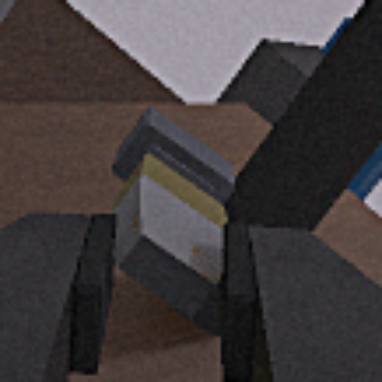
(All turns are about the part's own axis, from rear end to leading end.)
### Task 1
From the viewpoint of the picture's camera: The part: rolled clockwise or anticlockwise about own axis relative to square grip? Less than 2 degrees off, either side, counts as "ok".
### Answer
Clockwise

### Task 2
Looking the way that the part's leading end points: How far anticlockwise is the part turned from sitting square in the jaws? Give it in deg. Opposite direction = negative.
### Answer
-31.7
